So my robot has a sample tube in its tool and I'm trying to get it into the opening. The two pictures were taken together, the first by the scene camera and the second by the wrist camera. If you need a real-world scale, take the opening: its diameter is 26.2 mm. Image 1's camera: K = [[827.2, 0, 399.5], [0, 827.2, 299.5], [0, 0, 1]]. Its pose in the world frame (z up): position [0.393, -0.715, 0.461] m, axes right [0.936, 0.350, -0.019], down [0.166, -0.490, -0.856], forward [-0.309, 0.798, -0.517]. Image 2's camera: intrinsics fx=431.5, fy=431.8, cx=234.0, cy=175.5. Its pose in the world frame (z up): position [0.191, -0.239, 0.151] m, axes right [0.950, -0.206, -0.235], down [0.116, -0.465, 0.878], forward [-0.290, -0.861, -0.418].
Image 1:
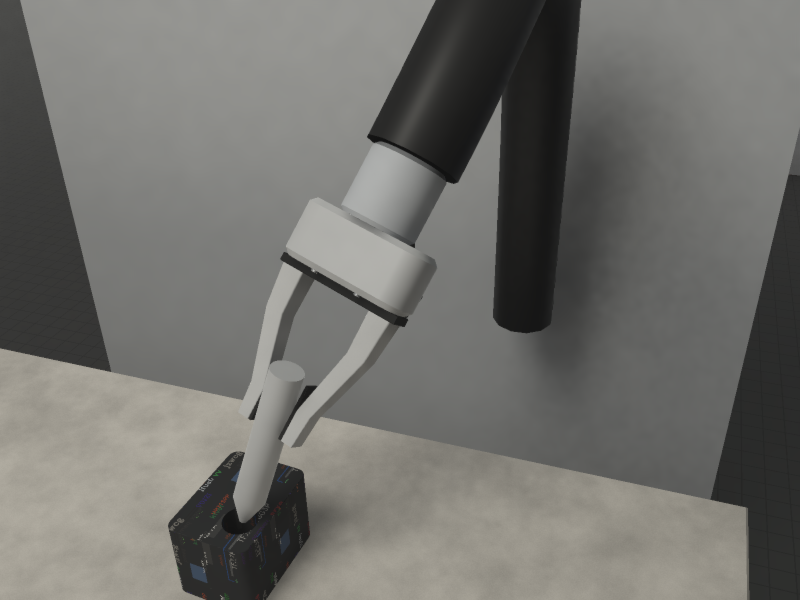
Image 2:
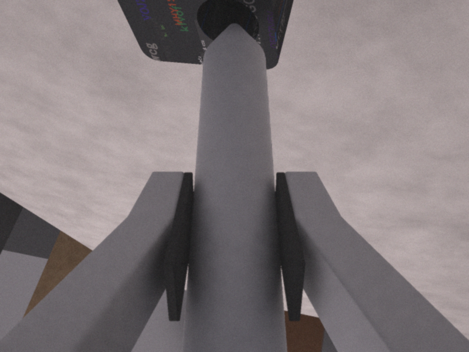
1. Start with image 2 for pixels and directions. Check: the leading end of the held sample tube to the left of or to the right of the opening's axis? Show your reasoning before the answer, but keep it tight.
Leading end at (234, 29), opening at (227, 23)
Gap along the axis ≈ 2.4 mm
Pushed straight in, it lands at (235, 25)
Its miss has a component of 8.2 px right
Scale that way ≈ 2.47 px/mm
Offset = 8.2 / 2.47 = 3.3 mm
Answer: Right
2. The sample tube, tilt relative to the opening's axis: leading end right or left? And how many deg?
10° left
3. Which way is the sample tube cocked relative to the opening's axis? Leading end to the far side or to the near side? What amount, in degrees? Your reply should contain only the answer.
16° to the far side
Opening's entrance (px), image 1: (240, 520)
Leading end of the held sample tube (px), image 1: (243, 520)
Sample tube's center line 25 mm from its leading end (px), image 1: (251, 493)
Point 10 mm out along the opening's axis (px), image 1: (238, 510)
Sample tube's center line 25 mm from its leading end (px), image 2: (234, 68)
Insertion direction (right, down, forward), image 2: [0.23, -0.88, 0.42]
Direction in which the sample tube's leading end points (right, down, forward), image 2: [0.00, -0.78, 0.63]
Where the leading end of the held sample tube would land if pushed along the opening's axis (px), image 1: (243, 522)
